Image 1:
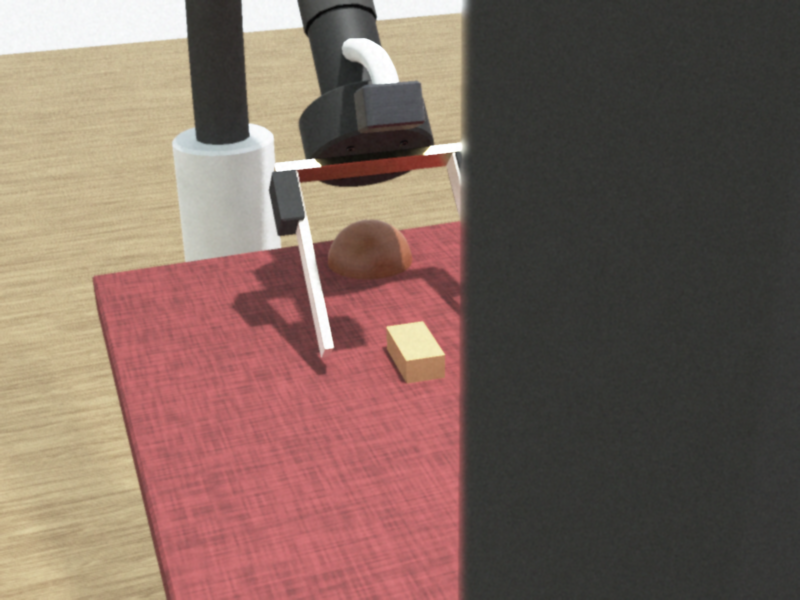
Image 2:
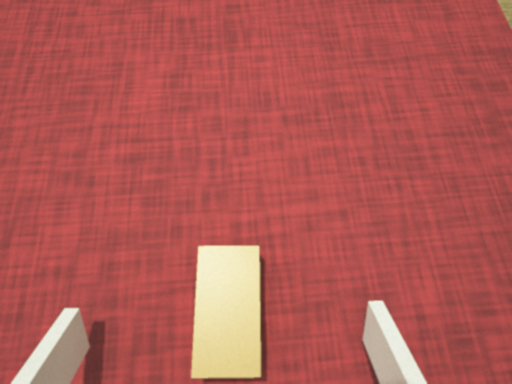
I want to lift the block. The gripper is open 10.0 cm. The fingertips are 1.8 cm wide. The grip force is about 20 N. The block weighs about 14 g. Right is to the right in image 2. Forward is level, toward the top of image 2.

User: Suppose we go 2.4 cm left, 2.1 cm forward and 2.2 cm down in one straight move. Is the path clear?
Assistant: No
